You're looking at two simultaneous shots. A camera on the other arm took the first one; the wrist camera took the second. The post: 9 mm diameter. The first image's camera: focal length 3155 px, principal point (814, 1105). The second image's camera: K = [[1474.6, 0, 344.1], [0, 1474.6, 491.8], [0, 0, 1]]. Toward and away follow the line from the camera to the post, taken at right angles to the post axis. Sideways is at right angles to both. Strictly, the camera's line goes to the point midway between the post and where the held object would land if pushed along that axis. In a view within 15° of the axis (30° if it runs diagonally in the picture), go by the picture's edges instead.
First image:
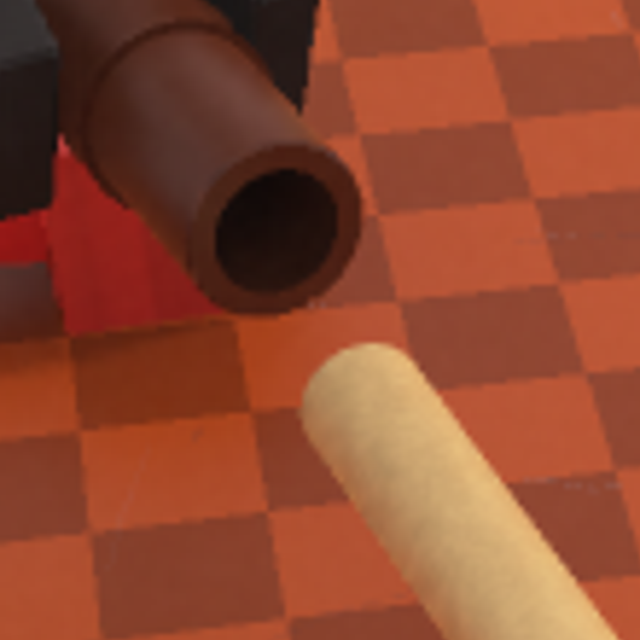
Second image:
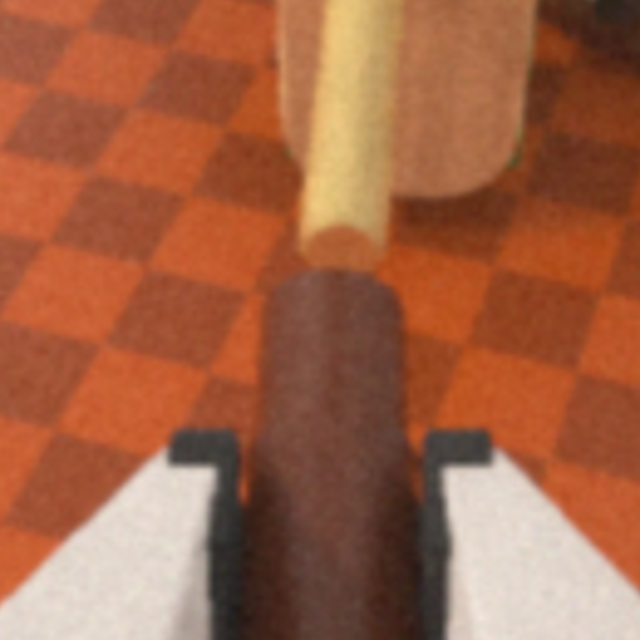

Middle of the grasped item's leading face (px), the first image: (277, 232)
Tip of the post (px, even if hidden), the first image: (357, 395)
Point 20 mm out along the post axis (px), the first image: (257, 254)
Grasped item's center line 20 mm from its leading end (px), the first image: (166, 106)
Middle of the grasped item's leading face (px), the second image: (332, 317)
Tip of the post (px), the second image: (341, 250)
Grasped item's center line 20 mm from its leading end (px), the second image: (331, 489)
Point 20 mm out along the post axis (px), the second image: (328, 400)
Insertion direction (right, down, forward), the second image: [0.06, -0.81, 0.59]
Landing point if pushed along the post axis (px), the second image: (342, 213)
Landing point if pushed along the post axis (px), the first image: (349, 332)

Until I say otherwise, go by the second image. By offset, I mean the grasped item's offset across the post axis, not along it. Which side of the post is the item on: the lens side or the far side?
the lens side

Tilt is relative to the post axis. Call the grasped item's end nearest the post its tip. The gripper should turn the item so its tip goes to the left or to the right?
So the tip goes to the right.
